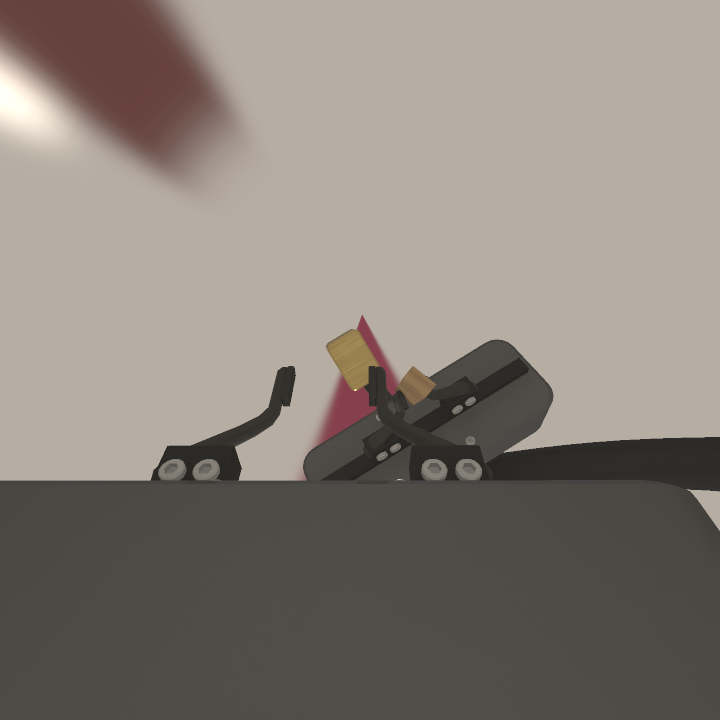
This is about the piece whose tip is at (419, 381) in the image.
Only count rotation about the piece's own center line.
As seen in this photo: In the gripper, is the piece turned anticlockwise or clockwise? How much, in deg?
anticlockwise, 19.2 degrees

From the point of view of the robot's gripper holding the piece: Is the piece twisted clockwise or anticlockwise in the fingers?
clockwise

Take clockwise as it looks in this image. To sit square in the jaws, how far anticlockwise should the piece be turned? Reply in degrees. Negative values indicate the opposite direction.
-19.2
